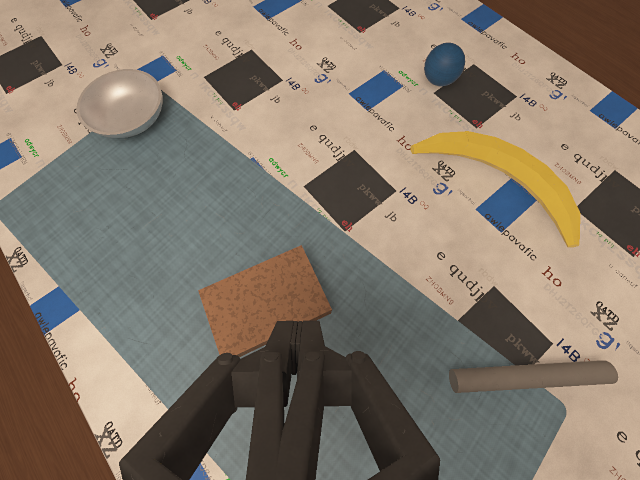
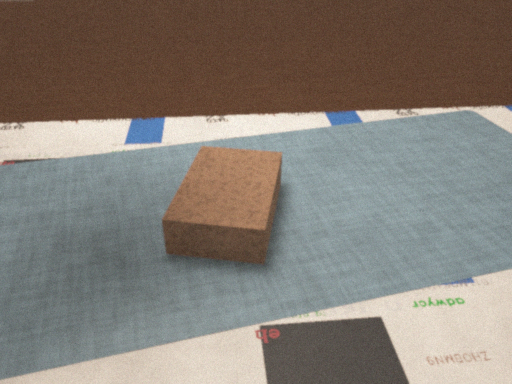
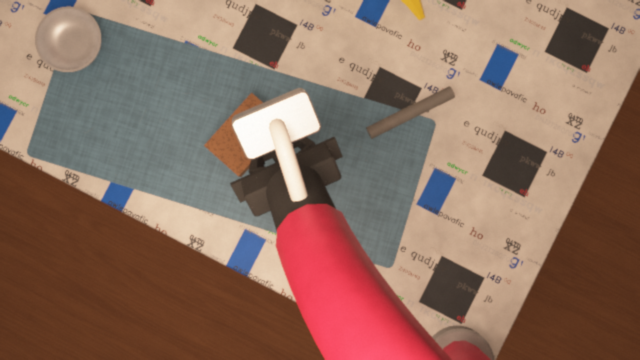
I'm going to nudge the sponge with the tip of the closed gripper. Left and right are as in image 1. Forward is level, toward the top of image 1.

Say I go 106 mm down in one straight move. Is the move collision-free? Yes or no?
Yes
